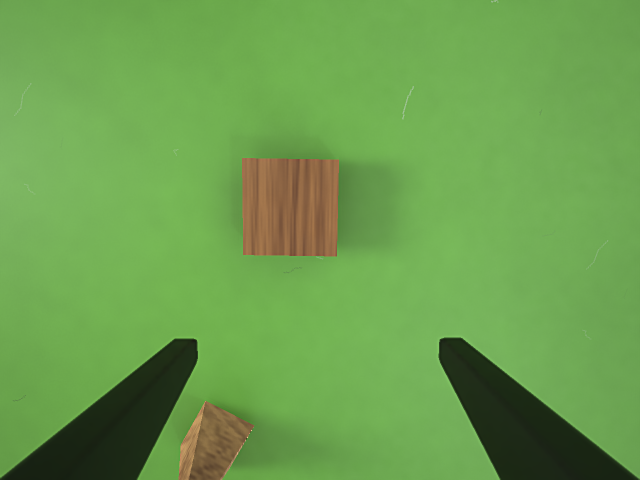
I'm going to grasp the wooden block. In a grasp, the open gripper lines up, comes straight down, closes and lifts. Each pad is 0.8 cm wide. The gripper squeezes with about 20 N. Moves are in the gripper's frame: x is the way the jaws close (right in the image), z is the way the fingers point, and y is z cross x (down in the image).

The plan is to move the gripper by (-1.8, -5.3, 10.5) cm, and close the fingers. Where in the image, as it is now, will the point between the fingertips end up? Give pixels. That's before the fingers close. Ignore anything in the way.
(282, 166)

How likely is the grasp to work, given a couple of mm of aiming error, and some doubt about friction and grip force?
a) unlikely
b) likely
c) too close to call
b
